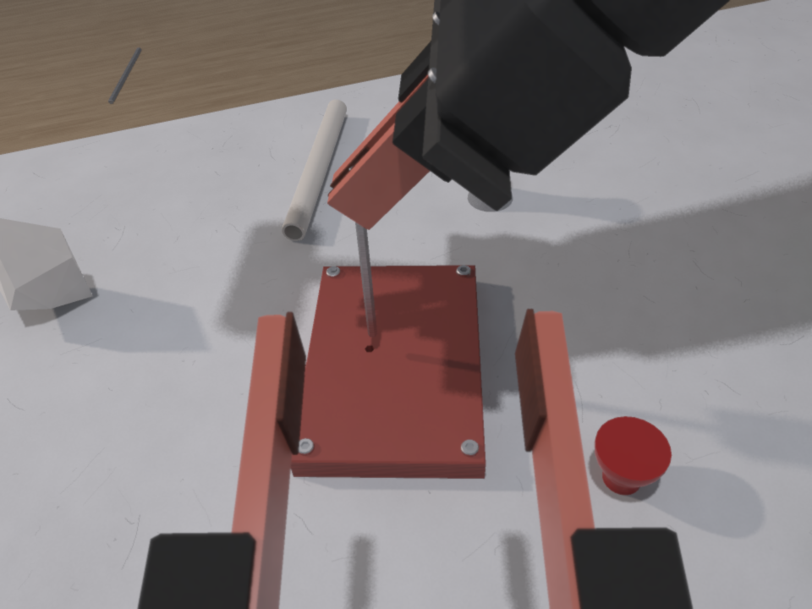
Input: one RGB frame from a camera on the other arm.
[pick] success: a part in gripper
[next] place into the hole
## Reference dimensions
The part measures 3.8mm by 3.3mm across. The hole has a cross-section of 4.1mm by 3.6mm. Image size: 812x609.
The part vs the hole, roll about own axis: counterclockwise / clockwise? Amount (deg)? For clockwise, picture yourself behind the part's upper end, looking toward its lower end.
Hard to tell from this view: somewhere between 24° clockwise and 9° counterclockwise. I'd look again from closer, or from another side.
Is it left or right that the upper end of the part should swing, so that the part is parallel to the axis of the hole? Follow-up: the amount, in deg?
1° left
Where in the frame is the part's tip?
x=372, y=334
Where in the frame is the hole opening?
x=369, y=348
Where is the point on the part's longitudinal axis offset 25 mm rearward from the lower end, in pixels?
x=367, y=287
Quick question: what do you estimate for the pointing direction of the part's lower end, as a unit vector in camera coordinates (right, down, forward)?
[0.04, 0.73, 0.68]
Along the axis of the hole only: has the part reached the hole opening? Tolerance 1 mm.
No
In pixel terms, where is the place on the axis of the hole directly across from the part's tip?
x=367, y=333
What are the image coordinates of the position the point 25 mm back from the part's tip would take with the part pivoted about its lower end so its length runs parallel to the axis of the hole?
x=367, y=290
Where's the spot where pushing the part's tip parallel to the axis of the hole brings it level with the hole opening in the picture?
x=374, y=349
